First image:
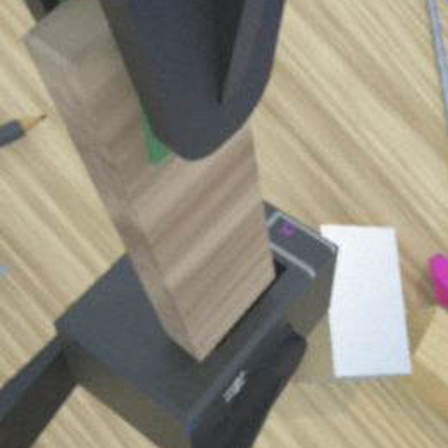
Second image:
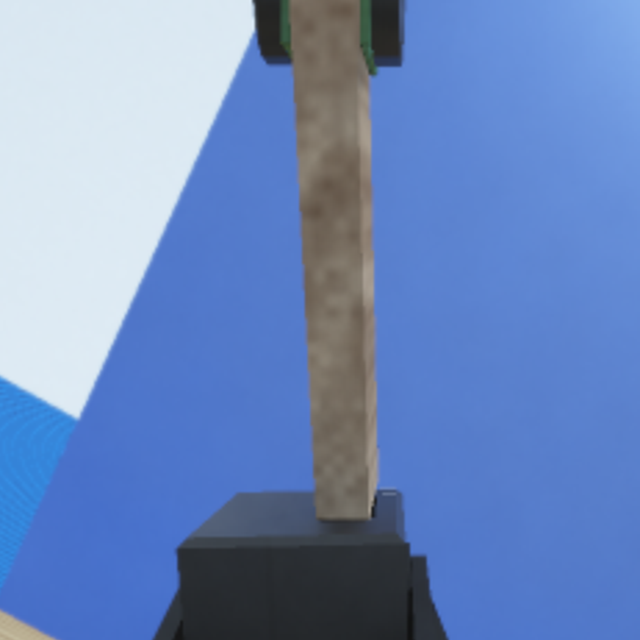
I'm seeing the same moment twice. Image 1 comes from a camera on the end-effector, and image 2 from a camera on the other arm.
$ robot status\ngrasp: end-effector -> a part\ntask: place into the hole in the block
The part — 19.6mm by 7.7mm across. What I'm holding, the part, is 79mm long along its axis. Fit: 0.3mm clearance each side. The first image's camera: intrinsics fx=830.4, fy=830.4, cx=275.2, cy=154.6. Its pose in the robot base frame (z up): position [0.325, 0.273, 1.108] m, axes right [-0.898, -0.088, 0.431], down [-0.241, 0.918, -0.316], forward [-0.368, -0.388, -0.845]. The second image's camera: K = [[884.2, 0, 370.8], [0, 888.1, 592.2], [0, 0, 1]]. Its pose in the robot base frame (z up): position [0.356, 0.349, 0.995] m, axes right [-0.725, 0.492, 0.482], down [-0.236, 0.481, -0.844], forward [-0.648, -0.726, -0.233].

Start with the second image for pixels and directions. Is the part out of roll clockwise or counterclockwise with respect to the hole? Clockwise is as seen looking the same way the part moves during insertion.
Clockwise
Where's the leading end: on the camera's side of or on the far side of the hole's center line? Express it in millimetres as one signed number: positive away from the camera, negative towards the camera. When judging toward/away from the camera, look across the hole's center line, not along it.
-4.1
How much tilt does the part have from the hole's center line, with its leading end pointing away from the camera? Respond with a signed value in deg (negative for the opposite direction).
+9
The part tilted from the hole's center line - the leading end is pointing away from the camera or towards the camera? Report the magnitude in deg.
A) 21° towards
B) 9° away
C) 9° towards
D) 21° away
B
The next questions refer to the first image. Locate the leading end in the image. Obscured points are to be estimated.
(222, 306)
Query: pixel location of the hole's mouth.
(236, 293)
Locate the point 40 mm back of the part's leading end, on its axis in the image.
(187, 192)
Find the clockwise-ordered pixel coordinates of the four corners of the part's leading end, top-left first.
(242, 257), (270, 278), (200, 358), (172, 334)
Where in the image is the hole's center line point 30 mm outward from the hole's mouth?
(234, 191)
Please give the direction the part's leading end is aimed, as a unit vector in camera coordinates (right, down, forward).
[0.06, 0.53, 0.84]
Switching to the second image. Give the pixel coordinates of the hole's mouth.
(349, 507)
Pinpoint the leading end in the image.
(349, 501)
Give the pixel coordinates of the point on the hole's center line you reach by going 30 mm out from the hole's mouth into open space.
(342, 309)
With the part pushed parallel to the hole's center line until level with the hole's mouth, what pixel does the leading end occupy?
(349, 511)
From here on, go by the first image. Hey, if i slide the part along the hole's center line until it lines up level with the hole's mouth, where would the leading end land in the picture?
(222, 310)
